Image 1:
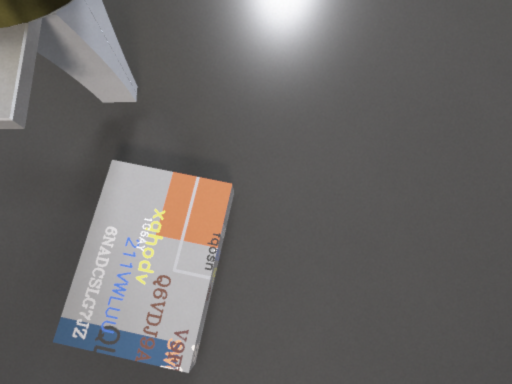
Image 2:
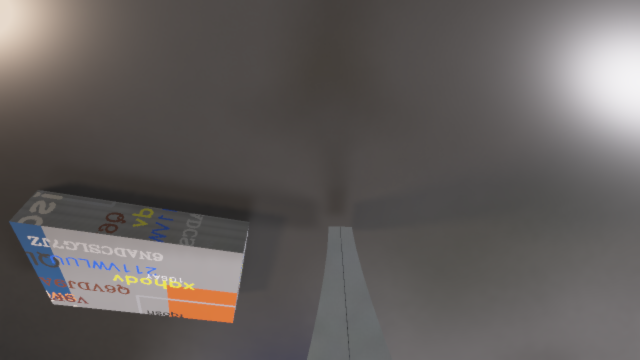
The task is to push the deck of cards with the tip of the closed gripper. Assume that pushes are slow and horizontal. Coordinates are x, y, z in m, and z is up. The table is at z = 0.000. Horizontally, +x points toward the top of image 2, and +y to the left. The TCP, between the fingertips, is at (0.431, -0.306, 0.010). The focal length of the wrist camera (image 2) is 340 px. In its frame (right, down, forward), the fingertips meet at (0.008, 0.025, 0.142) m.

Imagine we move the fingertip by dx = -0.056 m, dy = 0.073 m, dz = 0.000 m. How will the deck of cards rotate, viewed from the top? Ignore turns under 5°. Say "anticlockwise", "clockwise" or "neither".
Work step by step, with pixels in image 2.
The push goes from (338, 238) to (197, 307).
In image 2, it goes mostly left.
The center of mass is at (147, 264).
The push's line passes below the center of mass.
Pushing left, below the center of mass, turns it clockwise.
Answer: clockwise
